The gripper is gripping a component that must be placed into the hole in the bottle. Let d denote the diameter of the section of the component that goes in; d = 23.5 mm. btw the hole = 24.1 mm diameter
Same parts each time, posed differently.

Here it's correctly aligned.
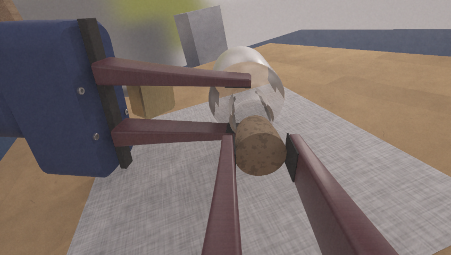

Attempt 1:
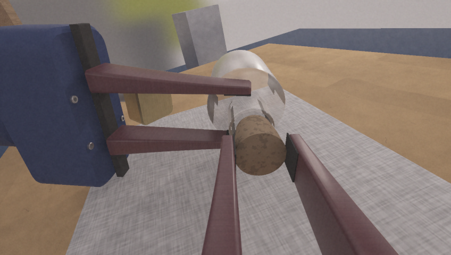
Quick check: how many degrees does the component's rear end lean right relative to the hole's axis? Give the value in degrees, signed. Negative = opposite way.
+1
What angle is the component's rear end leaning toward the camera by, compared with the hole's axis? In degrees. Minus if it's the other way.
-1

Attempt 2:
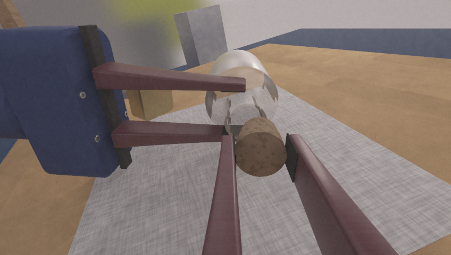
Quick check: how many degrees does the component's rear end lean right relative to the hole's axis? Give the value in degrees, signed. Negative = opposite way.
-6
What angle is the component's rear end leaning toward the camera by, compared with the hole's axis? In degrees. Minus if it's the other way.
+5

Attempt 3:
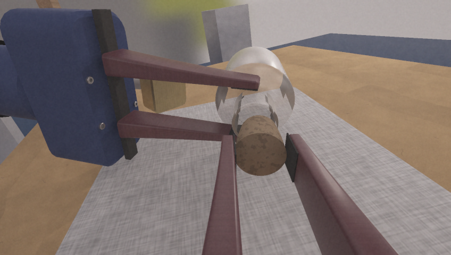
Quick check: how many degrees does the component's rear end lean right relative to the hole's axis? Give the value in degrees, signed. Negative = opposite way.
0
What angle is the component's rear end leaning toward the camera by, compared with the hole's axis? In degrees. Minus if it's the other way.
0

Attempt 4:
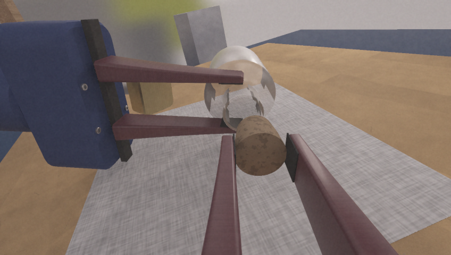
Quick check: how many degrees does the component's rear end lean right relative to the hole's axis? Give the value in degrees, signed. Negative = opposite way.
0
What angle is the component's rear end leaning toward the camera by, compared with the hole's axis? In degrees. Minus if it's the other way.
0

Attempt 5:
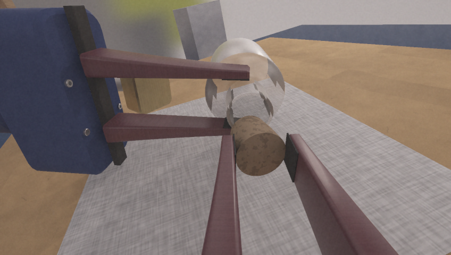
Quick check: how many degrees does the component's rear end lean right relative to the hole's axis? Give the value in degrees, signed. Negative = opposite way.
+10
